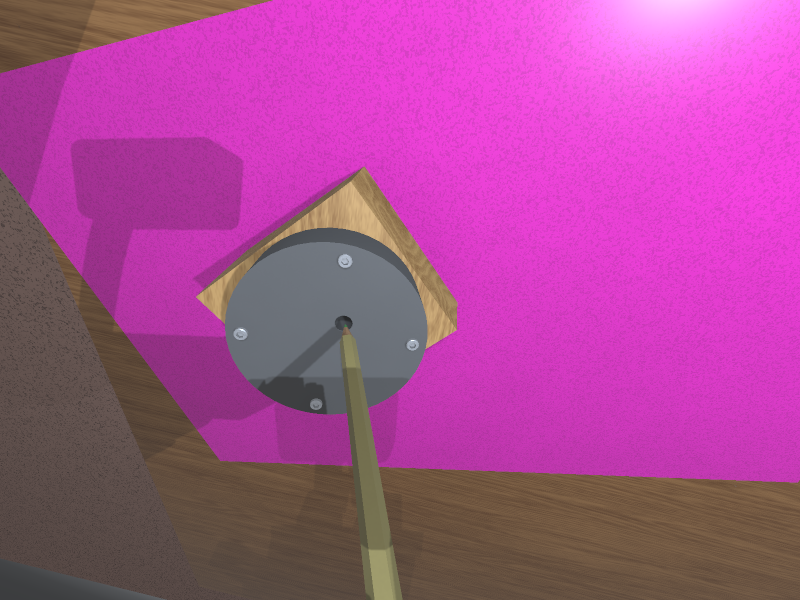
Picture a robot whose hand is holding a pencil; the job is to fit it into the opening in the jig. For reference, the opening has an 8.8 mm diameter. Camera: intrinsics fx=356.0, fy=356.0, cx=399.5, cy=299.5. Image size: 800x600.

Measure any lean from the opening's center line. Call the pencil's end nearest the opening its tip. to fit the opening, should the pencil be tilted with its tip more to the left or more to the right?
right
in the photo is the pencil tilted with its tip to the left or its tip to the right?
left
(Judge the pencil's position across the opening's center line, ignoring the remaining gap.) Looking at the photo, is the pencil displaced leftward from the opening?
No
